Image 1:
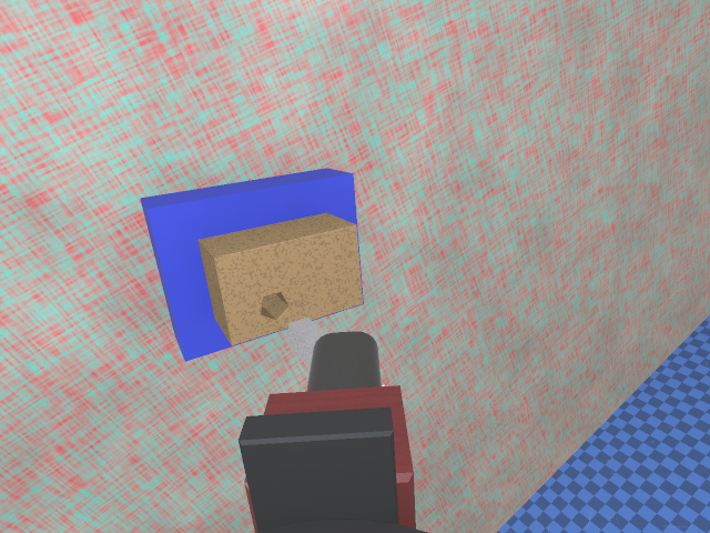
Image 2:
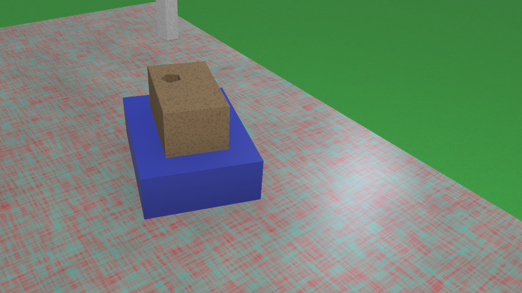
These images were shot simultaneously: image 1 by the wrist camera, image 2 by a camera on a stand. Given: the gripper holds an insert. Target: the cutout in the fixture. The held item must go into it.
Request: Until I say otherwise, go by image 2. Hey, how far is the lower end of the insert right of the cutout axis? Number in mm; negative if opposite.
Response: -0.1
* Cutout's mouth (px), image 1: (274, 306)
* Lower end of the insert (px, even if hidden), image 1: (299, 331)
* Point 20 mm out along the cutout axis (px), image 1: (290, 322)
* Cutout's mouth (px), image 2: (170, 77)
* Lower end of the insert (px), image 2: (168, 37)
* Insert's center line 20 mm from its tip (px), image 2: (167, 8)
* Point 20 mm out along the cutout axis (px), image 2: (169, 51)
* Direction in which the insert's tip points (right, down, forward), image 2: [-0.06, 0.82, 0.57]
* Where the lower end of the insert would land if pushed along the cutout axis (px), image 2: (170, 77)
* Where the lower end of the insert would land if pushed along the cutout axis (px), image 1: (274, 306)
